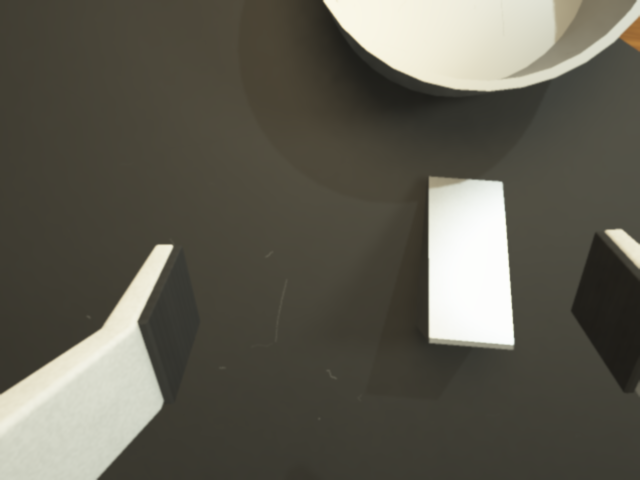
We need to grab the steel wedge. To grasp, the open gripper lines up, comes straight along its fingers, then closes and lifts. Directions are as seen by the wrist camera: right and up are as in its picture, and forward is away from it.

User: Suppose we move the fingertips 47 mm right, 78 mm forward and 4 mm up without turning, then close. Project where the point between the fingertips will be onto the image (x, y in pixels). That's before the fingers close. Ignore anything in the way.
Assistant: [478, 251]

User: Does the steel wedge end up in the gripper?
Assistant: Yes

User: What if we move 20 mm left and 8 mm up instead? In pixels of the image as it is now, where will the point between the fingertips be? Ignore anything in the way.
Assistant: [295, 245]

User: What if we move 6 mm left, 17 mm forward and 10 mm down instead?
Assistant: [352, 312]

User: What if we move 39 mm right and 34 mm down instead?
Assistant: [552, 425]

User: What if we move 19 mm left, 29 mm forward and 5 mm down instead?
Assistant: [305, 287]
